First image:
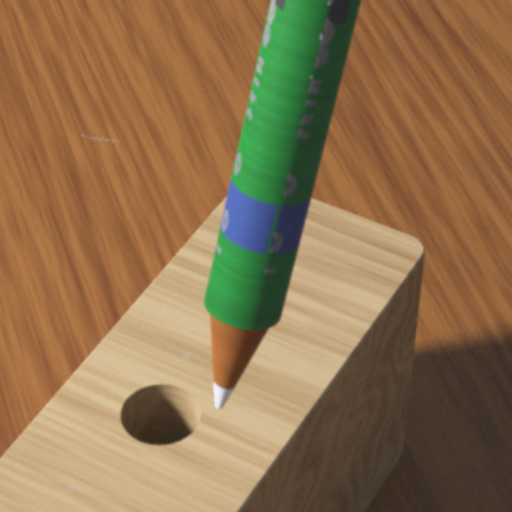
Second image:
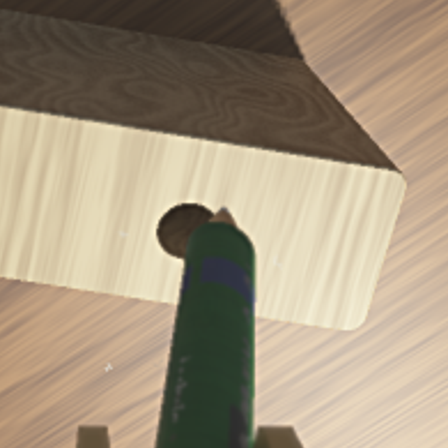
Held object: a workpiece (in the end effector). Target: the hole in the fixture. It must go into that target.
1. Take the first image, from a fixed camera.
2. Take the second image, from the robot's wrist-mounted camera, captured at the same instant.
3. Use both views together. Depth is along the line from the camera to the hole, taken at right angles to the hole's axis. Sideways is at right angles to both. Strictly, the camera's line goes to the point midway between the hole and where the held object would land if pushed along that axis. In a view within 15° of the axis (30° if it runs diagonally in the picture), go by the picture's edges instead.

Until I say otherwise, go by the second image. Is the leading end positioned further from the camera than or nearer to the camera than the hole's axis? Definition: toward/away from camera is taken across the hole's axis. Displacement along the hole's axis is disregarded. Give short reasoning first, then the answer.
The second image: leading end at (224, 209), hole at (187, 231)
The first image: leading end at (219, 406), hole at (160, 414)
Let g be the gap along the axis, d the offset away from the second image's camera, and s the offset to the right in the second image
s ≈ 6.7 mm
In the second image it looks -1.2 mm out along the axis: 0.57 g + 0.82 d - 0.03 s = -1.2
In the first image it looks 7.3 mm across the axis (right is positive): -1.0 d + 0.01 s = 7.3
Solving: g = 8.7 mm, d = -7.2 mm
Answer: nearer
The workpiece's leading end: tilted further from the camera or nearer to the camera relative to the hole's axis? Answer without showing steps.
further
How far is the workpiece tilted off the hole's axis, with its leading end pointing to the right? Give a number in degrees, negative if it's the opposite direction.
13
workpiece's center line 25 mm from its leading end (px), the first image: (261, 230)
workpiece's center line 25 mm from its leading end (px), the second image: (217, 293)
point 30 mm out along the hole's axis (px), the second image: (240, 360)
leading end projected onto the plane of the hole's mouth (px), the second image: (210, 179)
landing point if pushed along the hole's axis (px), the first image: (219, 451)
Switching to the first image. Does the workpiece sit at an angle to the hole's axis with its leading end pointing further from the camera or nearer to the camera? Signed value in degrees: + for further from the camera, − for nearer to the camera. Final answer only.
-14
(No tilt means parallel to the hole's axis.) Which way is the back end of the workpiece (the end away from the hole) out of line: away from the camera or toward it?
Away from the camera
